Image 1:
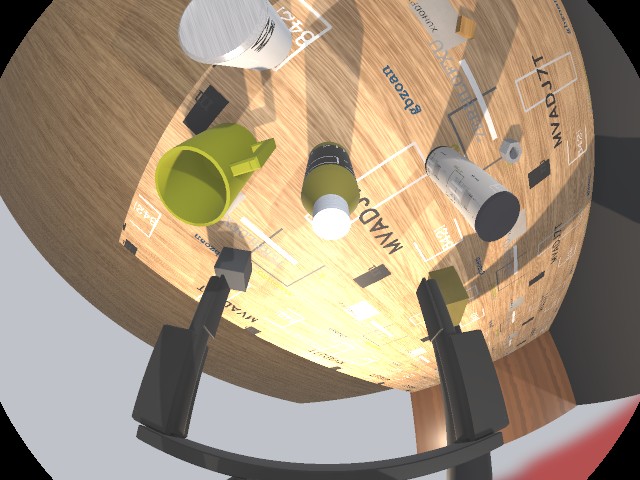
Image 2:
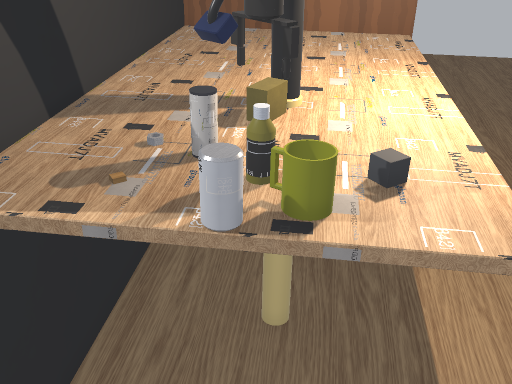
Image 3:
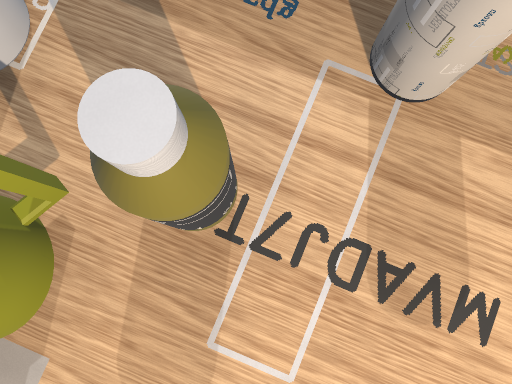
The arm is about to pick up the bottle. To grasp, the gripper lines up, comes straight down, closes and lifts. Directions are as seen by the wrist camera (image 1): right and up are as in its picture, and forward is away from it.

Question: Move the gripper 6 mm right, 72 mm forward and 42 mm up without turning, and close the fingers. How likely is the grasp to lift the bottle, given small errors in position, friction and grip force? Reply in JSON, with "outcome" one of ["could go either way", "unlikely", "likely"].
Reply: {"outcome": "likely"}

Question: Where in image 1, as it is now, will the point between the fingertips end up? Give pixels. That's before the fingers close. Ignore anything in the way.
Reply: (329, 216)

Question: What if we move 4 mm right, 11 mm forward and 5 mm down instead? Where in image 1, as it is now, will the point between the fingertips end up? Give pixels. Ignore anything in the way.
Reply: (330, 290)

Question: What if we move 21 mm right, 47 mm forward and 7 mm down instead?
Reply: (352, 281)

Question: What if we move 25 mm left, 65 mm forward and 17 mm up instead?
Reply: (289, 248)

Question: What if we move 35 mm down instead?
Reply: (322, 349)

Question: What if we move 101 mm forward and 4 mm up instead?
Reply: (321, 259)

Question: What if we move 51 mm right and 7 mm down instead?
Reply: (418, 296)

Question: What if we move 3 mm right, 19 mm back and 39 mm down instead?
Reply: (329, 375)

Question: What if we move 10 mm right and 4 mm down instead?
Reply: (342, 293)
